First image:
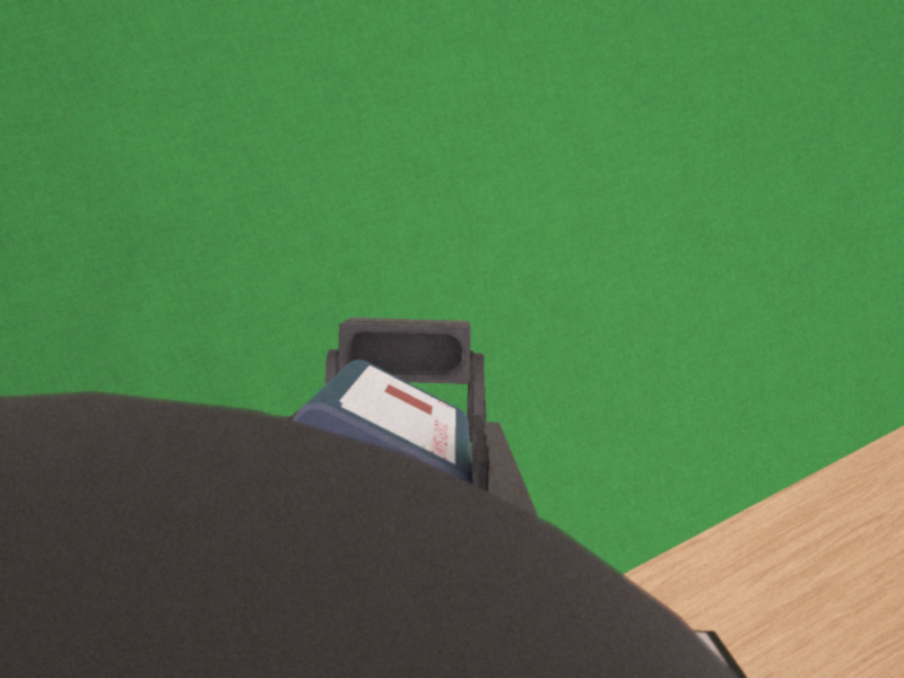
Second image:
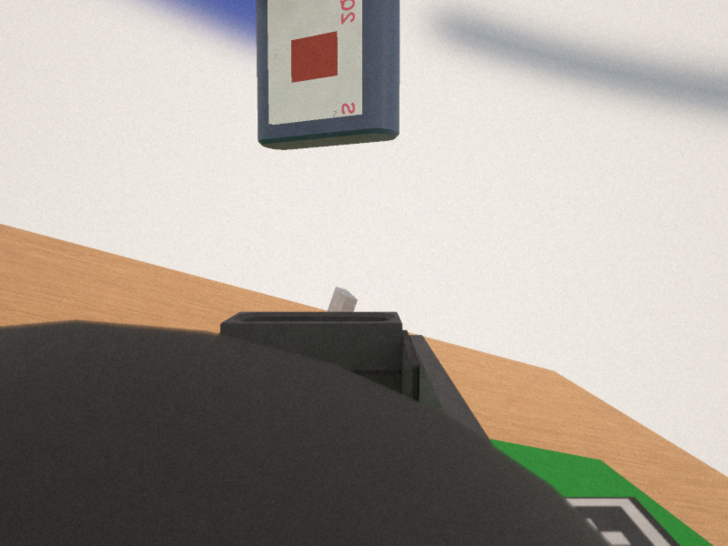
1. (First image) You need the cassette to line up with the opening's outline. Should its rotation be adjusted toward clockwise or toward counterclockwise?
It should be adjusted toward counterclockwise.

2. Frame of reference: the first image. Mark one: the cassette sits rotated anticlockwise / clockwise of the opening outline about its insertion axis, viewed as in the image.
clockwise

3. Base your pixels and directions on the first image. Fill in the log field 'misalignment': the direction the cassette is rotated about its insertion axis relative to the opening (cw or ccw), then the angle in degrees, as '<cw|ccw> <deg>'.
cw 26

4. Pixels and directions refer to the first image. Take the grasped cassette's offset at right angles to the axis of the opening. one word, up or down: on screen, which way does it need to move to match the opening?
up

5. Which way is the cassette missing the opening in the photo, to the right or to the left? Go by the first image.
It's missing it to the right.

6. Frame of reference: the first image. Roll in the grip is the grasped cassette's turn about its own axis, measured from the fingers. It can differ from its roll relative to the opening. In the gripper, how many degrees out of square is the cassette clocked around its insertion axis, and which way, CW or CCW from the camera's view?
26° CW

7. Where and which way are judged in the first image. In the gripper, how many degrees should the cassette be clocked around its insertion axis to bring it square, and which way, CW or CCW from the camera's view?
26° CCW

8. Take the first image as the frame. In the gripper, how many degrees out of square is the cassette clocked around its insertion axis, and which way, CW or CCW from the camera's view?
26° CW
